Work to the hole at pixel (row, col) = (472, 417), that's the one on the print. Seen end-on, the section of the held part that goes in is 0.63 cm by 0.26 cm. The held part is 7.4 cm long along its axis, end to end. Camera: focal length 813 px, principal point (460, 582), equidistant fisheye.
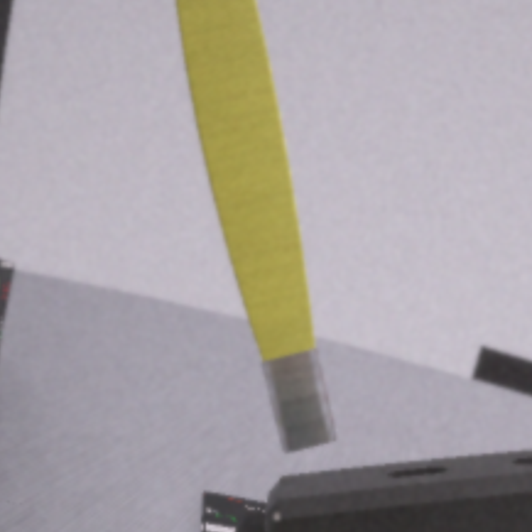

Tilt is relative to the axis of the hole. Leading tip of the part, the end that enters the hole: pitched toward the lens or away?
Toward the lens

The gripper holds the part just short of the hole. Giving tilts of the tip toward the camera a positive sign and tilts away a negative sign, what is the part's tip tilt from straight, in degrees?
+3°

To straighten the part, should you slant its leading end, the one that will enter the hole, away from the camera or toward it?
away

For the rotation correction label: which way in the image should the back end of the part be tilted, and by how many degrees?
Right, 7°

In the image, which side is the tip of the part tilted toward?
Right

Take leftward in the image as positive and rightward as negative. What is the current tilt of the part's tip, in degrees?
-7°

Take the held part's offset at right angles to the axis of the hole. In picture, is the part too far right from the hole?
No

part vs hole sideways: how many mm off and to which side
11.3 mm, left
